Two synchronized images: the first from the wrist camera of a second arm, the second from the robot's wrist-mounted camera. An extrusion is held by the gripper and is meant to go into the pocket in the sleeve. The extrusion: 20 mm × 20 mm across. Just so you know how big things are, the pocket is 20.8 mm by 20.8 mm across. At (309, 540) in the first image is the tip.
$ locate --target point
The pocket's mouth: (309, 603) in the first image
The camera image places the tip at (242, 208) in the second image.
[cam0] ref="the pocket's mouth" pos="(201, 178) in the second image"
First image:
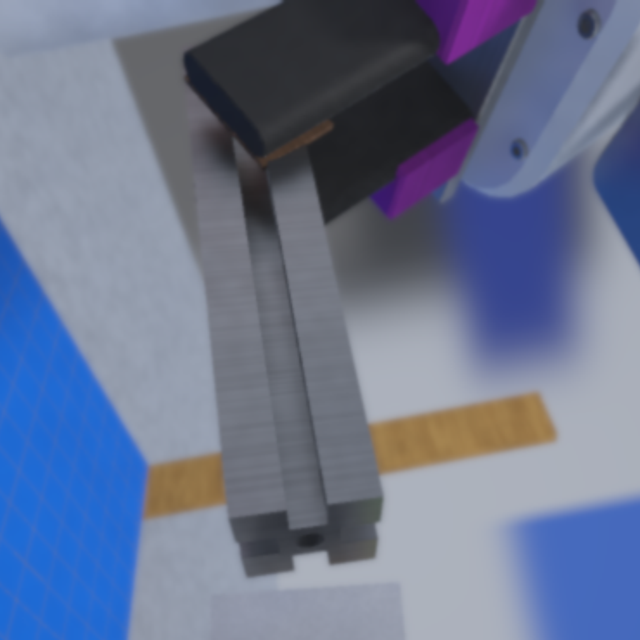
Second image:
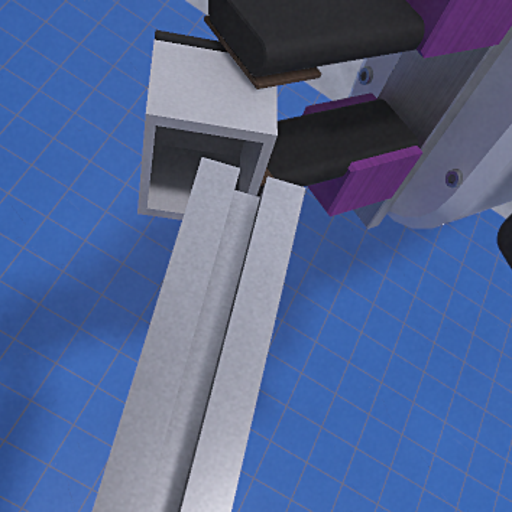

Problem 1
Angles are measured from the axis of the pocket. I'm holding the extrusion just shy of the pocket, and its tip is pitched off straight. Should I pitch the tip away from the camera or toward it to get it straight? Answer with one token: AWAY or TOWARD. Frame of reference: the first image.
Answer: AWAY

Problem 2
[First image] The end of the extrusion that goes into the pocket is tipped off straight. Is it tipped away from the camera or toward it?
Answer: toward

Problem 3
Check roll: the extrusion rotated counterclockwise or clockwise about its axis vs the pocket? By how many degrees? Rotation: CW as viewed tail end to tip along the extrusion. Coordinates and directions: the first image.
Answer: Counterclockwise, 0.6°

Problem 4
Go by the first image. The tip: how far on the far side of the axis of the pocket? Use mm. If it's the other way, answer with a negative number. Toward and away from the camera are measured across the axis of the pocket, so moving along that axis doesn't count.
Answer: -8.6

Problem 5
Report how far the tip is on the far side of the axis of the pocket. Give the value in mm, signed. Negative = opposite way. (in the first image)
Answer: -8.6

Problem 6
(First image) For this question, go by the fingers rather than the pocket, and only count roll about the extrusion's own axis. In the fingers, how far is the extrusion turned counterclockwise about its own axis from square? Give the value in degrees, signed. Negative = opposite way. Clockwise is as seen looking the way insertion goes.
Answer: -6.1

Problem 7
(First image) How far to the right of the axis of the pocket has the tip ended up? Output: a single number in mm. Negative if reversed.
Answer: +0.6
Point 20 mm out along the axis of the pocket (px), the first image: (302, 477)
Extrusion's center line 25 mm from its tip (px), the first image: (287, 398)
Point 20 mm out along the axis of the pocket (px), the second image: (196, 255)
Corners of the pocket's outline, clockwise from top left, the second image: (155, 125), (263, 143), (238, 221), (147, 208)
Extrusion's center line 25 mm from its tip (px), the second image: (213, 314)
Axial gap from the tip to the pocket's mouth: 7.4 mm
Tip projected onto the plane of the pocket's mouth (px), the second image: (242, 181)
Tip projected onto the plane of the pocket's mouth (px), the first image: (312, 592)

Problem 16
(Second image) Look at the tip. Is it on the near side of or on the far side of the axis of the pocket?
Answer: Far side

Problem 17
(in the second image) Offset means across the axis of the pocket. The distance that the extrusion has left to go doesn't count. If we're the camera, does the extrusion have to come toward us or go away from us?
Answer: toward us

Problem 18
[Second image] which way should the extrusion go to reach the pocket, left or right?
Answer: left

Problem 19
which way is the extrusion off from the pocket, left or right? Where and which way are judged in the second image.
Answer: right
